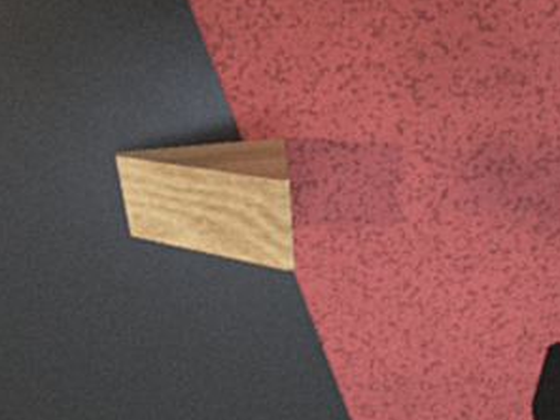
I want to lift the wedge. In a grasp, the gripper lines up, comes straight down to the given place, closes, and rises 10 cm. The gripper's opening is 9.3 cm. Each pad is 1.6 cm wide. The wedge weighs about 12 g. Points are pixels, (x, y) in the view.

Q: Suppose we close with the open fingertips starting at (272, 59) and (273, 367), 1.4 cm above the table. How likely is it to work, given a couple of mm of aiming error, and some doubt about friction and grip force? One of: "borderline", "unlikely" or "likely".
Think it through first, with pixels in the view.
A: Way in: clear.
The fingers overlap it by 1.6 cm from their tips.
Width at the pads: 2.5 cm
Once gripped, the pads press on it head-on.
Weight: about 12 g
Center of mass: (226, 199), 1.3 cm horizontally from the middle of where it's gripped
The pads can hold that.
Answer: likely
